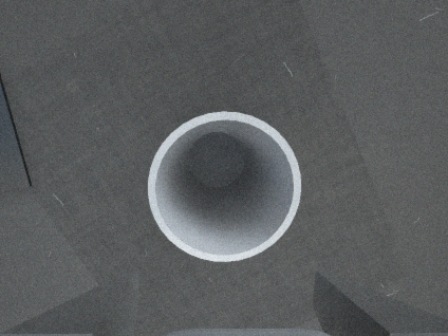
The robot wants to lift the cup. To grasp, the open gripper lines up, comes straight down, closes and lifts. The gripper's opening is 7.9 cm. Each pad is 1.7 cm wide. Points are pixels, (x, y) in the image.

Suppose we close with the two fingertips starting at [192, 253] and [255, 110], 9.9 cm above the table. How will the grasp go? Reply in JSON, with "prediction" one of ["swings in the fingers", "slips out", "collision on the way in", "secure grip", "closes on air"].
{"prediction": "secure grip"}
